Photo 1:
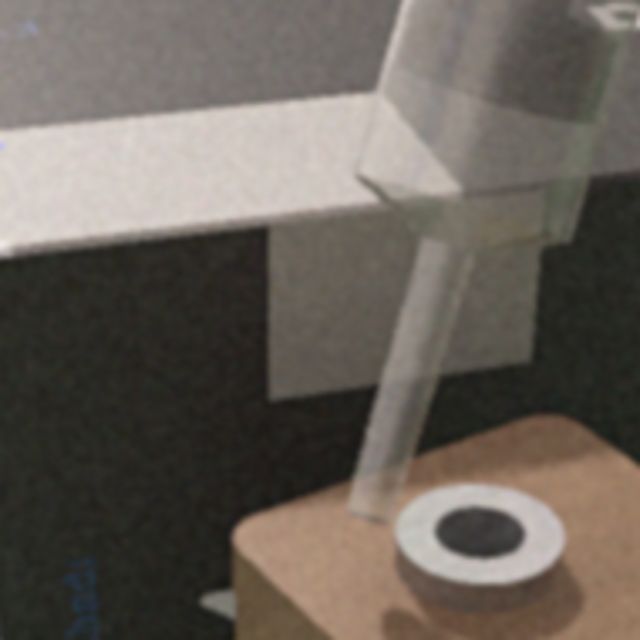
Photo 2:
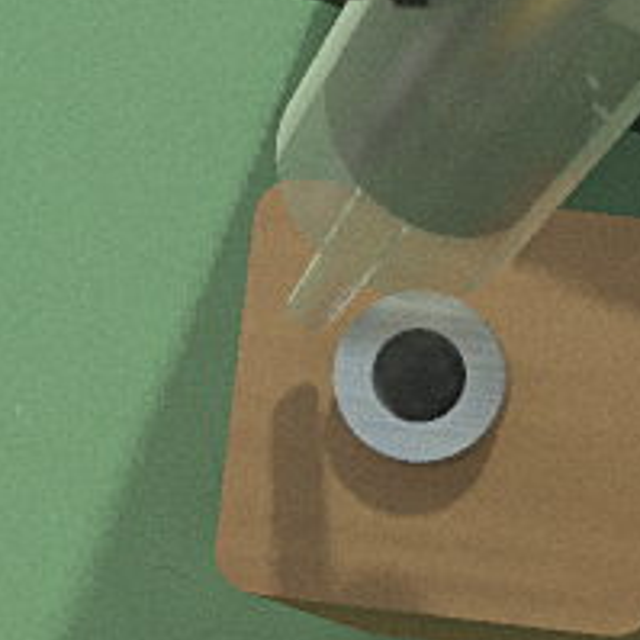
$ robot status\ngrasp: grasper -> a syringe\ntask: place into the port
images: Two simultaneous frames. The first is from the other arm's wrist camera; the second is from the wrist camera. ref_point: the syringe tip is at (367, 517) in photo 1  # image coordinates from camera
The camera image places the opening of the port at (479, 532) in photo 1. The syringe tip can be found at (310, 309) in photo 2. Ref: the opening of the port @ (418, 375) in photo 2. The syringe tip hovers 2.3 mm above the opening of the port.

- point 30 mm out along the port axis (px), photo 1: (504, 188)
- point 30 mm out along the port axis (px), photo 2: (311, 286)
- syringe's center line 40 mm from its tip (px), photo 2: (474, 82)
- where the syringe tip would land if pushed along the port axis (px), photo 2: (319, 316)
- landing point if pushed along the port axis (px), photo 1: (367, 541)
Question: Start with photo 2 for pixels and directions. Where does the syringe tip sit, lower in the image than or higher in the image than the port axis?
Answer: higher
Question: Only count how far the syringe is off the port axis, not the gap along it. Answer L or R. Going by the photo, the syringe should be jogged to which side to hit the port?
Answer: R
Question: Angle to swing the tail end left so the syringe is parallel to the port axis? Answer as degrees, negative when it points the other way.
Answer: 30
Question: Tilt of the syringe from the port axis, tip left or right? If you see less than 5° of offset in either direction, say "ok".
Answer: left
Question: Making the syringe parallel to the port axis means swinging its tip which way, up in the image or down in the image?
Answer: up
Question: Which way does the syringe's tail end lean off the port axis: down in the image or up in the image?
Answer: up
